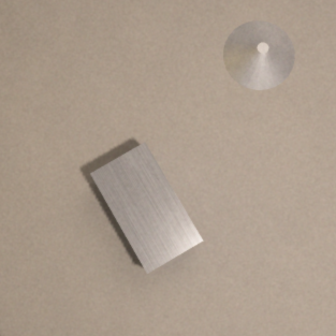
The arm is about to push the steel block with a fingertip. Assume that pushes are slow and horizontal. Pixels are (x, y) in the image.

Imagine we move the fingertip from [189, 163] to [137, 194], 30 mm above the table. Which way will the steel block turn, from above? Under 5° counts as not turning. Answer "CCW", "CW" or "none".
CCW
